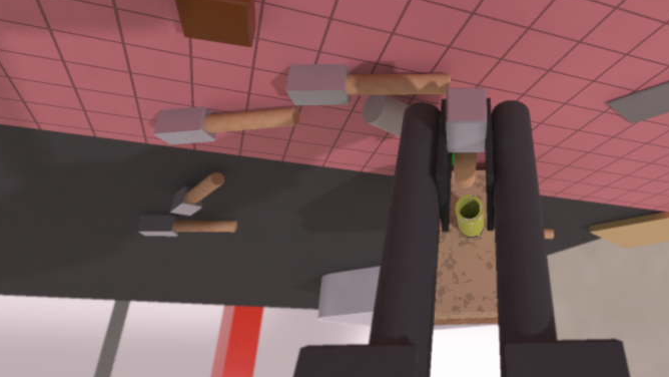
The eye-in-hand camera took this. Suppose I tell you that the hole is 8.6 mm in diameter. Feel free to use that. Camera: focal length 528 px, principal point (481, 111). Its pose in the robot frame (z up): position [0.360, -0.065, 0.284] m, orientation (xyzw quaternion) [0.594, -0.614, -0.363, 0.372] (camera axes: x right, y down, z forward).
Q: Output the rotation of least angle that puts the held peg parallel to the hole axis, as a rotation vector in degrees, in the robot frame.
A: [0, 0, 3]
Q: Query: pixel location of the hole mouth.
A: (469, 208)
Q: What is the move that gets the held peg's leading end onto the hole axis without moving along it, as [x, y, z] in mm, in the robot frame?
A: [0.0, -0.2, -0.6]
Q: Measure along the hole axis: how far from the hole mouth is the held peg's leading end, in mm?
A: 36.2 mm
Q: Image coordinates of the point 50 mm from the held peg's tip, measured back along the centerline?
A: (466, 111)
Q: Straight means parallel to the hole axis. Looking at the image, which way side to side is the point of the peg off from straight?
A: Left
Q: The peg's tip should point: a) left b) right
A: b
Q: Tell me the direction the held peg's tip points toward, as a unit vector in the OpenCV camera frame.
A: [-0.04, 0.46, 0.89]
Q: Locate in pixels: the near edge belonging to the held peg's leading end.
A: (465, 187)
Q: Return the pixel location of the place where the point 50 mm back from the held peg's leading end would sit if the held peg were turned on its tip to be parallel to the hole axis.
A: (456, 111)
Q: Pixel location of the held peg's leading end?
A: (464, 178)
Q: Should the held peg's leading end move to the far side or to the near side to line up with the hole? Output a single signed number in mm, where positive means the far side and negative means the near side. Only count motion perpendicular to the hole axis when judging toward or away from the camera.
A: 0.5
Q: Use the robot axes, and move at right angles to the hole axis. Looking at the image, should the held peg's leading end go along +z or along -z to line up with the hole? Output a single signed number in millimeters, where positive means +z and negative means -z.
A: -0.6
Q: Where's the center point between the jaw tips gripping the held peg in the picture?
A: (467, 125)
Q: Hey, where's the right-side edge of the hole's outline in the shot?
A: (479, 207)
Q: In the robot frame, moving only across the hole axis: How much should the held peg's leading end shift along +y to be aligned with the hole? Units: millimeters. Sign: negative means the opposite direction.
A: -0.2
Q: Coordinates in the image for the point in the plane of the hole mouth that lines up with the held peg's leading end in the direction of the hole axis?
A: (468, 209)
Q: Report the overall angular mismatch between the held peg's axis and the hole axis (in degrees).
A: 3°
